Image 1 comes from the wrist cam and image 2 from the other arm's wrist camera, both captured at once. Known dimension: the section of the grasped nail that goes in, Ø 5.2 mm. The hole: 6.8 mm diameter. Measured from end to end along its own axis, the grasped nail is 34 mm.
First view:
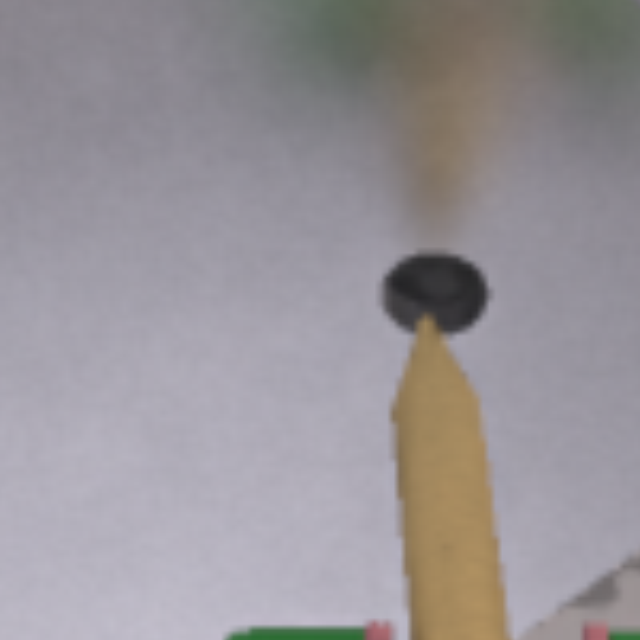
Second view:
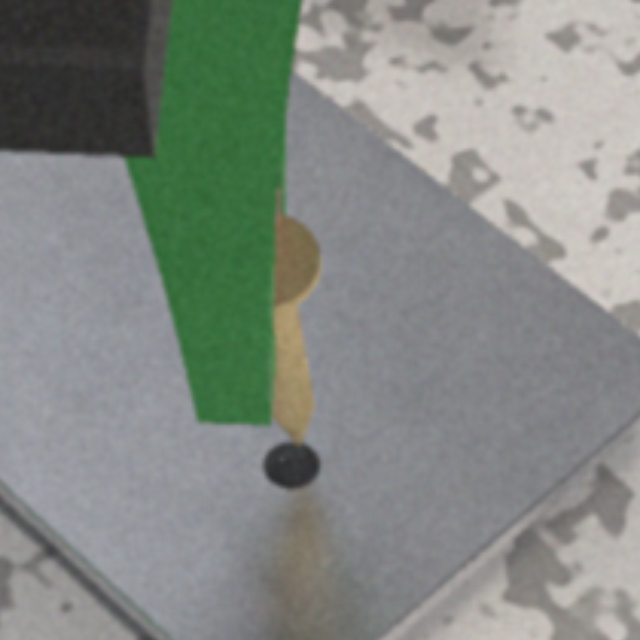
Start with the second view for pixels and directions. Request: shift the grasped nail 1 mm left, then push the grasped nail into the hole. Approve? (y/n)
No. Tilt the grasped nail's rear end 4° right and 4° away from the camera, pivoting on its tip. Then make that move, and slide it straight in.
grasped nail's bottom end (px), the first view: (426, 321)
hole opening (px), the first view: (434, 295)
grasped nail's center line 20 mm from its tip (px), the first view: (452, 563)
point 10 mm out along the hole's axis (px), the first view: (433, 397)
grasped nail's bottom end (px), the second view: (299, 442)
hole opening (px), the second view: (291, 465)
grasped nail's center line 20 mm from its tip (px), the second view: (279, 342)
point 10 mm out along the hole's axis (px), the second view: (287, 413)
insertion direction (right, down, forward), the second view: [-0.02, 0.42, 0.91]
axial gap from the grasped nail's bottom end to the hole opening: 4 mm
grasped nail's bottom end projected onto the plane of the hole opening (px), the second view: (300, 462)
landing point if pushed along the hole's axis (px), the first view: (427, 282)

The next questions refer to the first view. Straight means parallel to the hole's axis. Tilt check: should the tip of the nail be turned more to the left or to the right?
right

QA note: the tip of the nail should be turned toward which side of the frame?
Right
